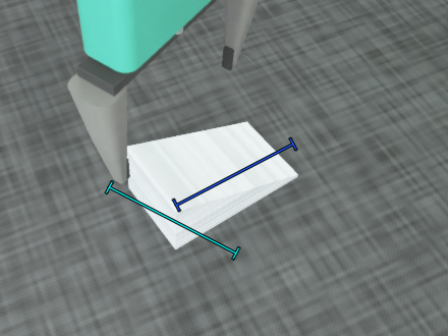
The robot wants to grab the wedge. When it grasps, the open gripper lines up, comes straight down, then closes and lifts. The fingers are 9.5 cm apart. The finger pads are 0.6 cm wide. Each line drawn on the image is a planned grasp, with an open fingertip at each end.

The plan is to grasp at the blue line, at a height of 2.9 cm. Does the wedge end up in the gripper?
No
